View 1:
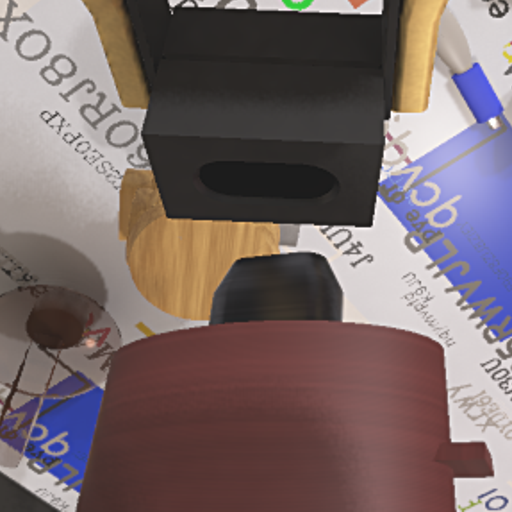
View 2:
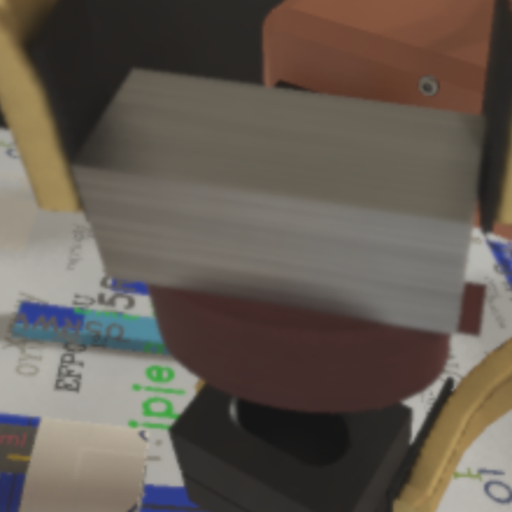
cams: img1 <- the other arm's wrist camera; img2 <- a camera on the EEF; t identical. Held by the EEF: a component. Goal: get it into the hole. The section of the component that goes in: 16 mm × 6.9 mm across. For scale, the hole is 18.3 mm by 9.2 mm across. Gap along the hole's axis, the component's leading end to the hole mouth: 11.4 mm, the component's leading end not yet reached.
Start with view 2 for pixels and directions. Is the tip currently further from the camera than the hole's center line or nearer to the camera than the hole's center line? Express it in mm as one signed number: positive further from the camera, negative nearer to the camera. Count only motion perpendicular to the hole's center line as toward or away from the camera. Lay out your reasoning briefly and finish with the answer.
View 2: tip at x=305, y=382, hole at x=291, y=419
View 1: tip at x=280, y=264, hole at x=266, y=184
Let g be the gap along the axis, d the offset away from view 2's camera, and s the offset to the right in view 2
s ≈ 2.5 mm
In view 2 it looks 4.6 mm out along the axis: 0.51 g + 0.86 d - 0.02 s = 4.6
In view 1 it looks 9.4 mm out along the axis: 0.85 g - 0.38 d - 0.36 s = 9.4
Solving: g = 11.5 mm, d = -1.4 mm
Final answer: -1.4
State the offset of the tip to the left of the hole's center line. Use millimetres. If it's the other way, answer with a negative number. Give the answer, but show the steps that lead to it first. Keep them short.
Tip at x=305, y=382, hole at x=291, y=419
Gap along the axis ≈ 11.4 mm
Pushed straight in, it lands at x=309, y=424
Its miss has a component of 16.9 px to the right
Scale that way ≈ 6.77 px/mm
Offset = 16.9 / 6.77 = 2.5 mm
Final answer: -2.5
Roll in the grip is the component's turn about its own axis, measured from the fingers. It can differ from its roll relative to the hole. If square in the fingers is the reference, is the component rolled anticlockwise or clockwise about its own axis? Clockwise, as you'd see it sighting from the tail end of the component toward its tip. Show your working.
Across its tip, its midline runs from x=264, y=374 to x=347, y=389
Square in the fingers, that would run from x=263, y=380 to x=348, y=383
So it's rolled about 9° clockwise
Final answer: Clockwise
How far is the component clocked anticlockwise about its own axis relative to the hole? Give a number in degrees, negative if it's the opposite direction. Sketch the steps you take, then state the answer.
Across its tip, its midline runs from x=264, y=374 to x=347, y=389
Matched to the hole, that would run from x=270, y=364 to x=342, y=400
So it's rolled about 18° anticlockwise
Final answer: 18
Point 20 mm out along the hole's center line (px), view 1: x=250, y=334
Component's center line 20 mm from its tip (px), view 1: x=264, y=445
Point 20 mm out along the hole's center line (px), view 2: x=283, y=340
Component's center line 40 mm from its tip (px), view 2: x=288, y=177
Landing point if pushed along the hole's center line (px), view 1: x=286, y=183
